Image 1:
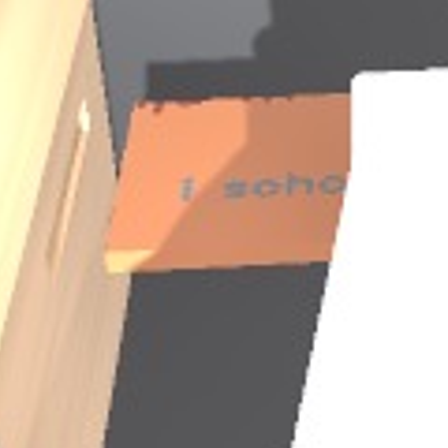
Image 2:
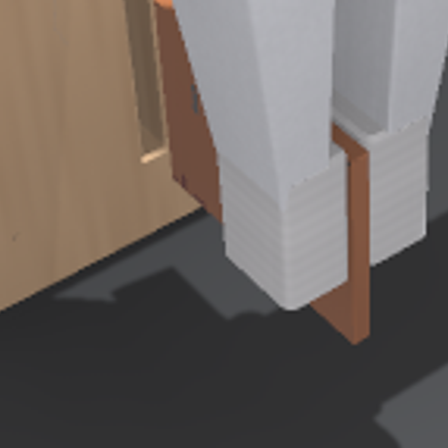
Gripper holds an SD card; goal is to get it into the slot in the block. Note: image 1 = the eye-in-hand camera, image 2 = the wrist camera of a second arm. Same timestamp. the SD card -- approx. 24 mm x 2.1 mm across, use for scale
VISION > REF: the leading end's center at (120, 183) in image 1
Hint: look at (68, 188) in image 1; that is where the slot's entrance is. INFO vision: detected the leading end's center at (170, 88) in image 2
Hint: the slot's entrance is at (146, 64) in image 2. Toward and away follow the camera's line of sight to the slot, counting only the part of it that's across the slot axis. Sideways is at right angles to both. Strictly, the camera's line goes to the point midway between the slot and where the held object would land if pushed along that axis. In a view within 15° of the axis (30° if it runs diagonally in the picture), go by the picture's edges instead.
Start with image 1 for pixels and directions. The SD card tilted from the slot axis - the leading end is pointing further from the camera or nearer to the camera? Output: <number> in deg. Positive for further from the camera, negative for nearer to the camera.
0
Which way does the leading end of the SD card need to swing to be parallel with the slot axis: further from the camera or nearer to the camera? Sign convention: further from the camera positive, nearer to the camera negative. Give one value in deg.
0
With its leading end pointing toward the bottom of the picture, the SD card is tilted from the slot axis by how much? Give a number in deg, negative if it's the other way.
0
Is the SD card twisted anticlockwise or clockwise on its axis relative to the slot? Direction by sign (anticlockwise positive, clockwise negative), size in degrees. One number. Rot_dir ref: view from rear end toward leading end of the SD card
0
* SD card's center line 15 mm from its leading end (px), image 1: (289, 174)
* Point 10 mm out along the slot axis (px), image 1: (182, 182)
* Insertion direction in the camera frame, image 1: [-1.00, 0.05, -0.07]
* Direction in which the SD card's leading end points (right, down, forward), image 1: [-1.00, 0.05, -0.06]
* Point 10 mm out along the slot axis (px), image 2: (201, 111)
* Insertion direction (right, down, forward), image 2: [-0.63, -0.54, 0.56]
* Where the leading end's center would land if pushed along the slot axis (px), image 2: (146, 67)
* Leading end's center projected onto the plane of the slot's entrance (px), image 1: (69, 186)
